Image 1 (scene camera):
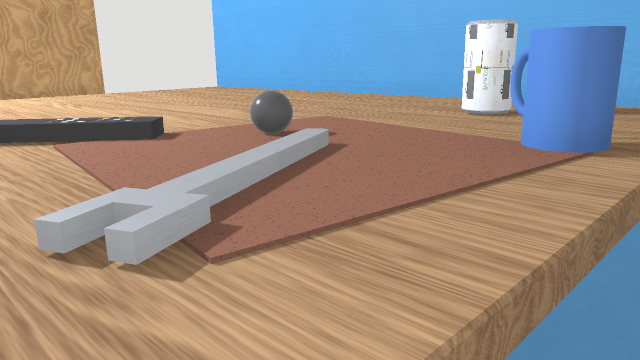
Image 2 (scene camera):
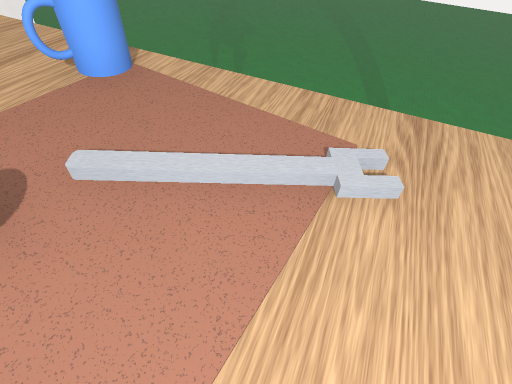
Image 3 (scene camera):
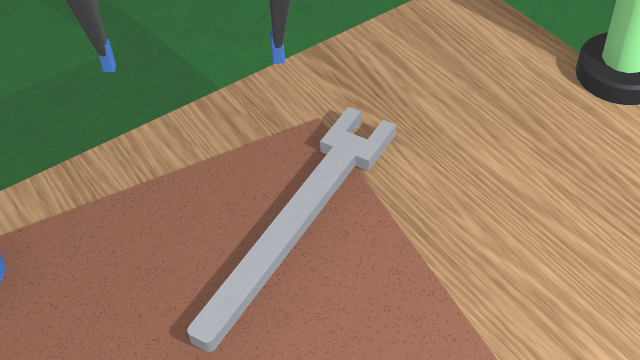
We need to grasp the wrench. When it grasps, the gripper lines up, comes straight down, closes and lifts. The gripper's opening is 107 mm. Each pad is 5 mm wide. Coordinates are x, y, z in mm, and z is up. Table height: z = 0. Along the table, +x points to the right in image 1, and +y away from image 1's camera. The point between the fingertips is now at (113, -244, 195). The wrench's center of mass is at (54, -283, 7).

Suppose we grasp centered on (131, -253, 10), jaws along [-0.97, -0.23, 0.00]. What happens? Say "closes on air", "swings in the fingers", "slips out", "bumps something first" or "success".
bumps something first
